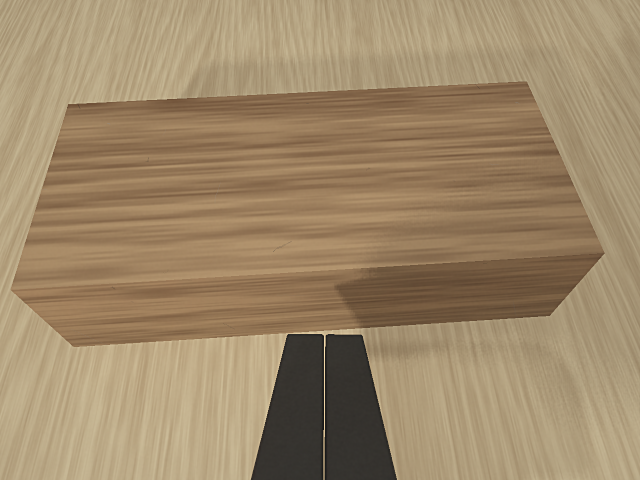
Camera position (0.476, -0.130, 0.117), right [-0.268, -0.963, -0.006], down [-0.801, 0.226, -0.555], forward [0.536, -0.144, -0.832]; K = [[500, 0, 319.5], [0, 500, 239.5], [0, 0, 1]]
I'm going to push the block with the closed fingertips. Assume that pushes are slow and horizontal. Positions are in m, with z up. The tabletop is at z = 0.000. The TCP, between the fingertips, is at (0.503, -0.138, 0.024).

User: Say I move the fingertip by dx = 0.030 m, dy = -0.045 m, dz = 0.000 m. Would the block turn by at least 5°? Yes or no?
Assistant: Yes

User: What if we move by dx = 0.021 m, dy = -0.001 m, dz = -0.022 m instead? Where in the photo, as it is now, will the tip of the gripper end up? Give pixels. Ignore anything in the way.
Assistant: (306, 331)

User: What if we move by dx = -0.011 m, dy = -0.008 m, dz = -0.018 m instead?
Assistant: (376, 454)

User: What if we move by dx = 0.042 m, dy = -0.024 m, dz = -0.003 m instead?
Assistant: (372, 200)
